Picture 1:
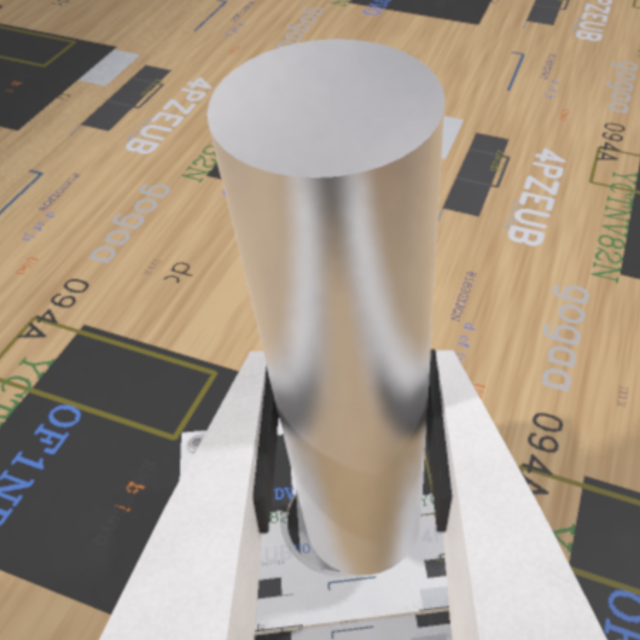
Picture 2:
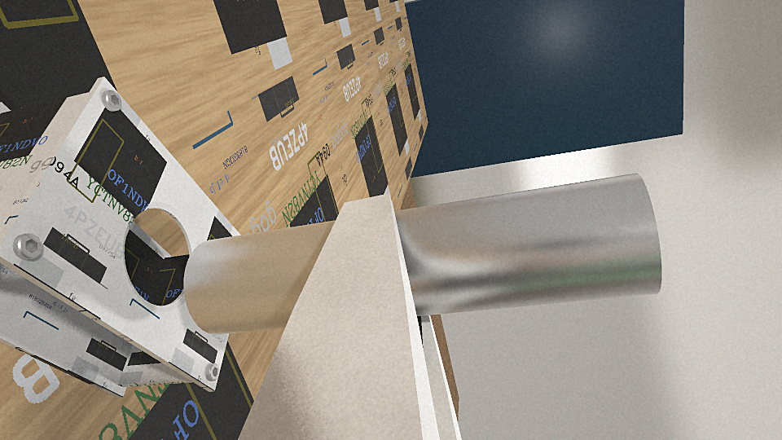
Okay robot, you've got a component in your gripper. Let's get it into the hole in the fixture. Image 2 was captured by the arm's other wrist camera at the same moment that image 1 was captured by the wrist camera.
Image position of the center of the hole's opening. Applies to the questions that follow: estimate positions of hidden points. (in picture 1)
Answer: (342, 515)
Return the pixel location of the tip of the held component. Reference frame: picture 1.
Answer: (363, 519)
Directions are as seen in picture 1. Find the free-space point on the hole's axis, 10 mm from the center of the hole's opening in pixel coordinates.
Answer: (342, 499)
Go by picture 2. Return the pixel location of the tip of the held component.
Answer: (216, 286)
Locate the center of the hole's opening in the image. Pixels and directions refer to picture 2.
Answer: (164, 256)
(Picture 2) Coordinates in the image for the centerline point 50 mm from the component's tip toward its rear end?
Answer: (356, 269)
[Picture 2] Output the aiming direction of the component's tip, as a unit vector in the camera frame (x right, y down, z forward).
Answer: [-0.95, 0.14, 0.29]
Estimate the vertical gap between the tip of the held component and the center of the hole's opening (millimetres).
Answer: 21 mm
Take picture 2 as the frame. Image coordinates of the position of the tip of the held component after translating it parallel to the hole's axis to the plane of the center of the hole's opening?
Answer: (161, 293)
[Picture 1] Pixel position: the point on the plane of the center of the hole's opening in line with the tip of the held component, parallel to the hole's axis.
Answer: (362, 551)
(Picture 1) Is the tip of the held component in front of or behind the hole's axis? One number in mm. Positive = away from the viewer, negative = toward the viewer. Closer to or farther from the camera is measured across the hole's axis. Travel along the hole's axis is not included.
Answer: -12
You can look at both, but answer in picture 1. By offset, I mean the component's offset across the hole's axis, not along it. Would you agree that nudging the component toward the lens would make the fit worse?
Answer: Yes
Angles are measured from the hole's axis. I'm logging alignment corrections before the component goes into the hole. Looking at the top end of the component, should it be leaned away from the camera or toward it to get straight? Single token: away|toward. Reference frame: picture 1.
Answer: away
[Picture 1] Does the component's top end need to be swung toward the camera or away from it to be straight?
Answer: The top end needs to be swung away from the camera.
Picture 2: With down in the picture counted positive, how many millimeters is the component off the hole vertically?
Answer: 13 mm
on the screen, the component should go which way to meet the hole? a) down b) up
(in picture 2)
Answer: b
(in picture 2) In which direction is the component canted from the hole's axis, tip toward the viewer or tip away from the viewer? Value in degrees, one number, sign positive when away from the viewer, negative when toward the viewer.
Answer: 3
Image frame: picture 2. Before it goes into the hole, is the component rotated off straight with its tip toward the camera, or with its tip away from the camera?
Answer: It's rotated with its tip away from the camera.
